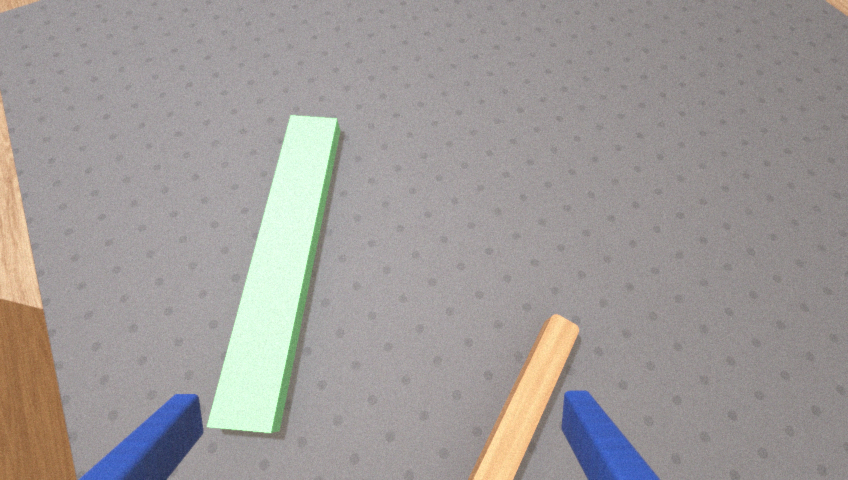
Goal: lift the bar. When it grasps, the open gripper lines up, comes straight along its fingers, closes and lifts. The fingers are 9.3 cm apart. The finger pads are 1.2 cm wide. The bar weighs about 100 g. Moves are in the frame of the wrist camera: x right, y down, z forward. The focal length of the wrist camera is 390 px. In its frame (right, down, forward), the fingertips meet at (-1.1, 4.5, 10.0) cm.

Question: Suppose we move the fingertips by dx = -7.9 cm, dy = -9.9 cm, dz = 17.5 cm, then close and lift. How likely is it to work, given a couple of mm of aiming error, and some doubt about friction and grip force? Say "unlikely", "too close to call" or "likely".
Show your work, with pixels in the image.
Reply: Open fingertips: (231, 163) and (363, 163)
Their height above the table: 2.3 cm
Way in: clear.
Between the pads: nothing. They close 0.6 cm short of it.
Answer: unlikely

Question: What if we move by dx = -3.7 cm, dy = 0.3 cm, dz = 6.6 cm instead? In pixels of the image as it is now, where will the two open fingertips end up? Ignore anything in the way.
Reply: (202, 351) and (420, 350)

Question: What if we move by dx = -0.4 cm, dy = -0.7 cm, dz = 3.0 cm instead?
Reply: (241, 354) and (519, 352)

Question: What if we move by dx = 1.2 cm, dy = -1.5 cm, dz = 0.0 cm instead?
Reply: (246, 357) and (607, 354)

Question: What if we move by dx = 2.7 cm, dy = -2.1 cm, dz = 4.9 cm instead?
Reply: (344, 301) and (587, 300)

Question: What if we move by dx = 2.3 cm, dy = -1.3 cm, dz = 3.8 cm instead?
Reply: (328, 329) and (591, 327)

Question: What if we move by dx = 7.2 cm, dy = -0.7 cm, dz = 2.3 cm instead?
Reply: (471, 361) and (764, 359)

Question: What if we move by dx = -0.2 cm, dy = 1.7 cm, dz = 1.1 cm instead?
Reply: (215, 457) and (541, 454)
